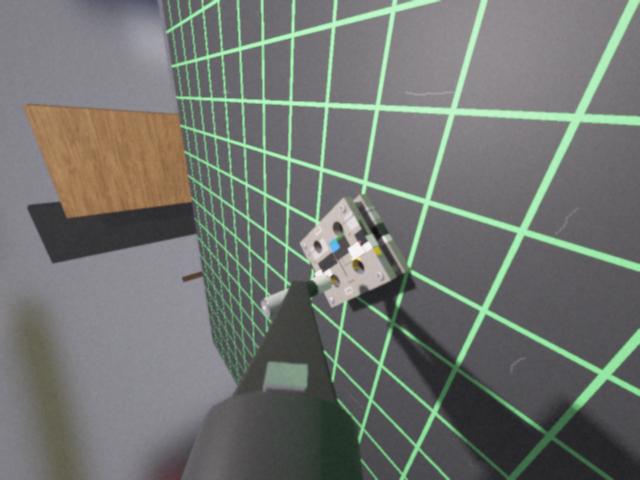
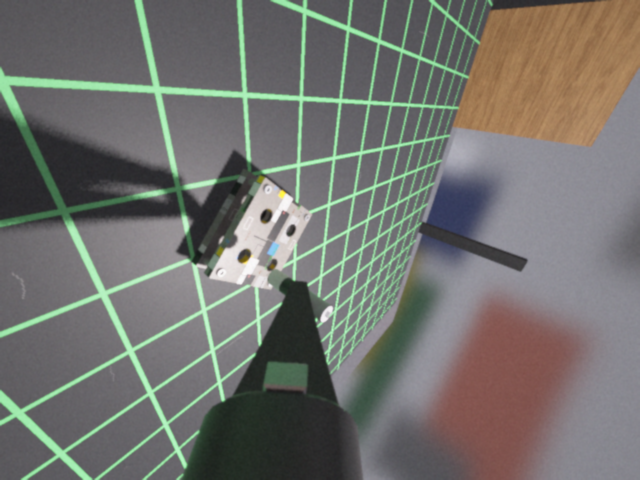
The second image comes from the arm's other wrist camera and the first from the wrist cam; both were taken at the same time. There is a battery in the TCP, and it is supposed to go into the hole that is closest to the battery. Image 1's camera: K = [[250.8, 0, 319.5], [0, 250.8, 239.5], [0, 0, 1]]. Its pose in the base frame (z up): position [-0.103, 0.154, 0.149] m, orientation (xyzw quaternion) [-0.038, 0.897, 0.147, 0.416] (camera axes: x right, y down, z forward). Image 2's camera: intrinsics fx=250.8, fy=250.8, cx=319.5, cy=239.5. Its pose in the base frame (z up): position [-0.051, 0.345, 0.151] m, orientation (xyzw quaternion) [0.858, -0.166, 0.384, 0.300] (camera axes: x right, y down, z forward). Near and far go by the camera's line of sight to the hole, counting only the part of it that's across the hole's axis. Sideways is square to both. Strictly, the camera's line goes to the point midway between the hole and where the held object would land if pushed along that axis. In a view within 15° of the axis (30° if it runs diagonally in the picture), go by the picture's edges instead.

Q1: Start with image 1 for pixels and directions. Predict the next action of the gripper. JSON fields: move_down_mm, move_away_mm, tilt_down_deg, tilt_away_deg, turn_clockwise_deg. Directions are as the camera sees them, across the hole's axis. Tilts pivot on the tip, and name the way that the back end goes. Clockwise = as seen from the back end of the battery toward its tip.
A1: {"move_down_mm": -0.1, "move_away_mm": 0.0, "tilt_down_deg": 0, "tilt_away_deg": 0, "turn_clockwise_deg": 0}
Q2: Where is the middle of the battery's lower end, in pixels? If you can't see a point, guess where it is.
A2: [326, 281]
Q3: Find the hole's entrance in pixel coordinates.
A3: [358, 267]
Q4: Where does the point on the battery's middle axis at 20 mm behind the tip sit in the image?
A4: [301, 292]
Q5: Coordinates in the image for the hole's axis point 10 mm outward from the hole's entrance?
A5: [348, 271]
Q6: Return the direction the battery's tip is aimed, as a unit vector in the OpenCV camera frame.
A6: [0.76, -0.23, 0.61]
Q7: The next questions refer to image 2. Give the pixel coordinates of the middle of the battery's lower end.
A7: [273, 276]
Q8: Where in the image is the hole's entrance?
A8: [244, 256]
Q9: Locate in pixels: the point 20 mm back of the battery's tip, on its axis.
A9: [295, 291]
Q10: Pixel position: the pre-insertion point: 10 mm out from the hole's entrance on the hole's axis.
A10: [253, 262]
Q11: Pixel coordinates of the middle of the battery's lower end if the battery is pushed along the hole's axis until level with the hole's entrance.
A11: [244, 256]
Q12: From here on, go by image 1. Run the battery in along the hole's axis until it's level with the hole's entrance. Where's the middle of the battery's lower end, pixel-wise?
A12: [358, 267]
